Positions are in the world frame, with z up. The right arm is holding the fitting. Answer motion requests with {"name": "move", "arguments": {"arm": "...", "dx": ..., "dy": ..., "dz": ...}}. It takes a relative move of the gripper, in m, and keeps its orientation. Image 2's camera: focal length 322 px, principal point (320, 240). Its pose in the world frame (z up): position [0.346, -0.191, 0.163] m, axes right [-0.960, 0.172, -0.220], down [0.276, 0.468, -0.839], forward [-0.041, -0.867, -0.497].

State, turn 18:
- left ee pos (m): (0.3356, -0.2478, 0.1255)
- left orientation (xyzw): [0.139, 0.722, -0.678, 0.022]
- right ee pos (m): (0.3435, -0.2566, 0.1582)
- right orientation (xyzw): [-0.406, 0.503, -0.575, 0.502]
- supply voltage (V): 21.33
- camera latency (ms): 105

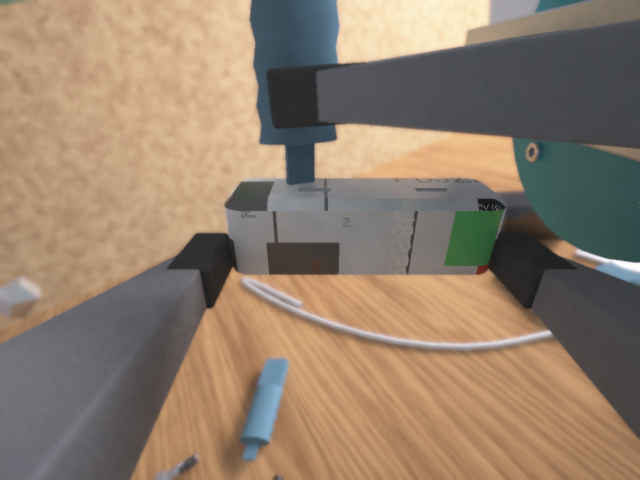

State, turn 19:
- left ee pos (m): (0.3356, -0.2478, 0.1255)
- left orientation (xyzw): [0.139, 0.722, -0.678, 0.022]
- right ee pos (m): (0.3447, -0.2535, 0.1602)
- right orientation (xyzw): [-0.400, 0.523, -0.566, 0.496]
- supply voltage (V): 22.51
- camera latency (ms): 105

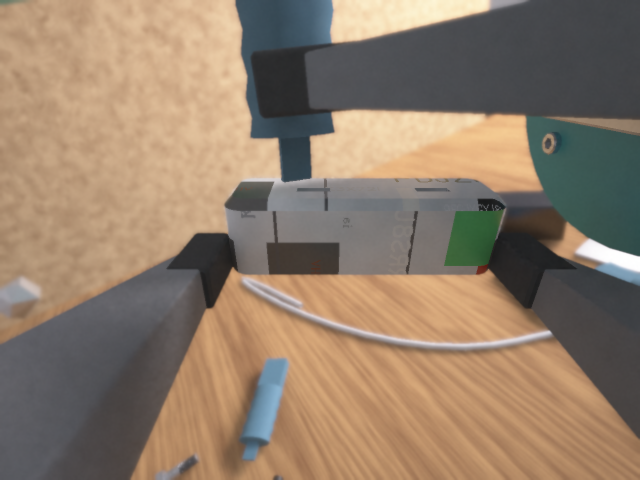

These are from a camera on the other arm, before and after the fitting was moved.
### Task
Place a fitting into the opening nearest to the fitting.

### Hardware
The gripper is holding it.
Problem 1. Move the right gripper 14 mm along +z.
{"name": "move", "arguments": {"arm": "right", "dx": 0.0000, "dy": 0.0000, "dz": 0.0140}}
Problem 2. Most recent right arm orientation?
[-0.400, 0.523, -0.566, 0.496]
